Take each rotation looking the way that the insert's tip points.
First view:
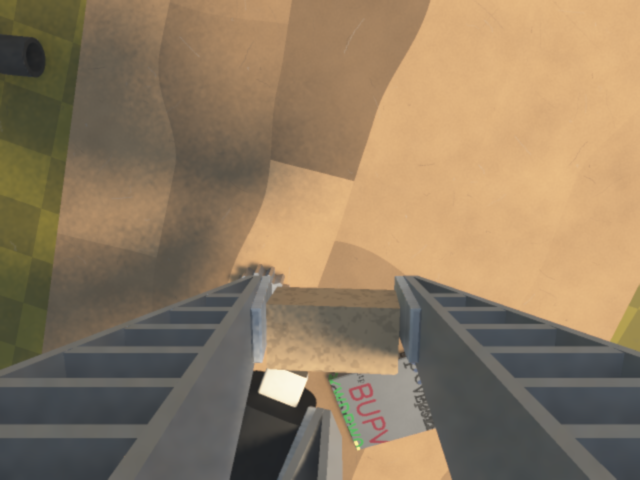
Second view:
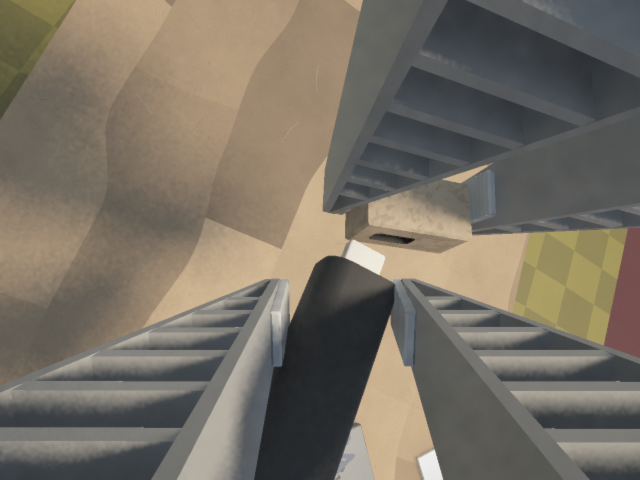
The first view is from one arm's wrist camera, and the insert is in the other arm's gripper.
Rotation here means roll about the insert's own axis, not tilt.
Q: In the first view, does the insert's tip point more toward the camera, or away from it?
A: Toward
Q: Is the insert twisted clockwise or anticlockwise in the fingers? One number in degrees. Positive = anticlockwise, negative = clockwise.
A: -22
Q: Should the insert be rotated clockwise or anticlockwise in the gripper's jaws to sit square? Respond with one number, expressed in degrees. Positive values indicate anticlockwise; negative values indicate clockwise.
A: +22
